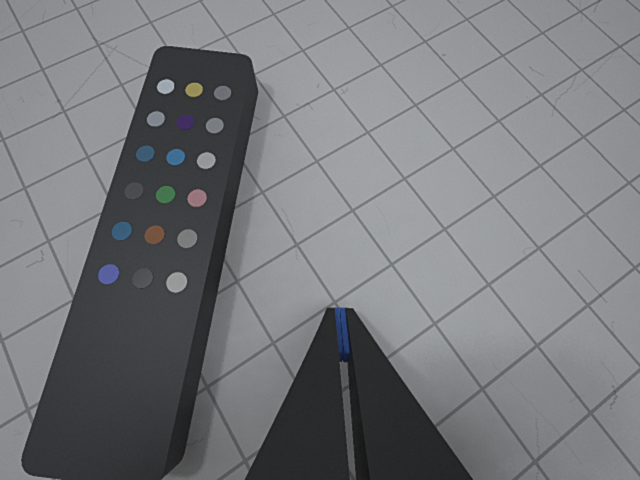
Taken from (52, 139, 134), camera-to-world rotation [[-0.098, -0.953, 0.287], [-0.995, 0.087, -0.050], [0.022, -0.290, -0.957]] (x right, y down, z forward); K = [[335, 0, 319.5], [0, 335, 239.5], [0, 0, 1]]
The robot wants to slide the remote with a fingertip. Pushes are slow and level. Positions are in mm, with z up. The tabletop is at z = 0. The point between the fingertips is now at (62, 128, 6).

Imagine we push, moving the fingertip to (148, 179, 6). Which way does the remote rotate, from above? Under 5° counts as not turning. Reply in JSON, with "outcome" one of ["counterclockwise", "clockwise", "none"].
{"outcome": "counterclockwise"}

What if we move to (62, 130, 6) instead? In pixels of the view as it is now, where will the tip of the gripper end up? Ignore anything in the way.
(332, 312)

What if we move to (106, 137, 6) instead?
(304, 205)
